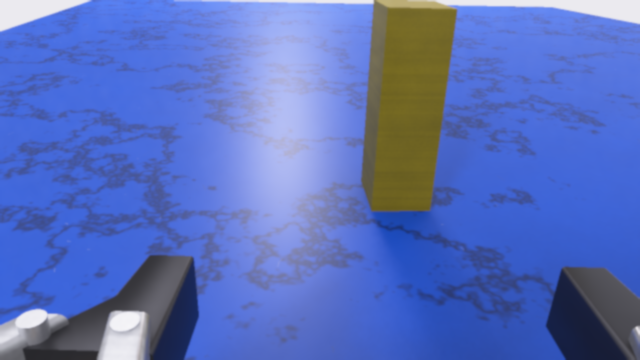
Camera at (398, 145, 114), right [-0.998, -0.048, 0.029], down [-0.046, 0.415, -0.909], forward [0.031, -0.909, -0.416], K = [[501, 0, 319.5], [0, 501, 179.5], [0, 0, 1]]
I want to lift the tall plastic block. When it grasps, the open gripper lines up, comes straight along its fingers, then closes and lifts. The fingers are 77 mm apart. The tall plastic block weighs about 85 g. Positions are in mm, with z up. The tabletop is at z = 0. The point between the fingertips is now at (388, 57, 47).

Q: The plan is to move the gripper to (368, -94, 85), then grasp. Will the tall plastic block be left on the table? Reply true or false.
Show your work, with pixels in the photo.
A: Open fingertips: (324, 19) and (492, 24)
Their height above the table: 85 mm
Way in: clear.
The fingers overlap it by 25 mm from their tips.
Width at the pads: 30 mm
Once gripped, the pads press on it head-on.
Weight: about 85 g
Center of mass: (402, 107)
The pads can hold that.
Answer: false

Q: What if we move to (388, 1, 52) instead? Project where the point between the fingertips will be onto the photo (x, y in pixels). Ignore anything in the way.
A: (367, 171)

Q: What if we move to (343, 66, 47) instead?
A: (606, 334)

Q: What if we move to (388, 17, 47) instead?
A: (368, 207)

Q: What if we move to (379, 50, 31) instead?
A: (404, 332)
